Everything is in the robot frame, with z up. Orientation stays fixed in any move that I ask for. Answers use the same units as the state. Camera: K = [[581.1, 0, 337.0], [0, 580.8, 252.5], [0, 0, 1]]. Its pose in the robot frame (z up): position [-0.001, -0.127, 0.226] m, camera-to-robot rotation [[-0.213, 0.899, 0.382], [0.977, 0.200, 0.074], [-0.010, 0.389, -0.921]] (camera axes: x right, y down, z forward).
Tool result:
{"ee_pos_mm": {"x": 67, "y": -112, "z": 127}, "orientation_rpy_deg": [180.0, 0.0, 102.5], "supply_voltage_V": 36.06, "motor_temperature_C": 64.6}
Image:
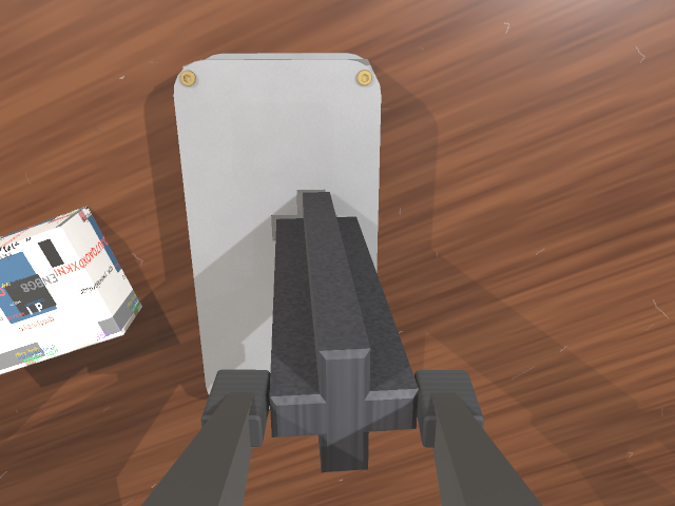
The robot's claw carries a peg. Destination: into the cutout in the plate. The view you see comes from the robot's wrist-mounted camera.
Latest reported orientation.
[180.0, 0.0, 102.5]
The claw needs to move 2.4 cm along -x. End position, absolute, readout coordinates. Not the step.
{"x": 43, "y": -112, "z": 127}
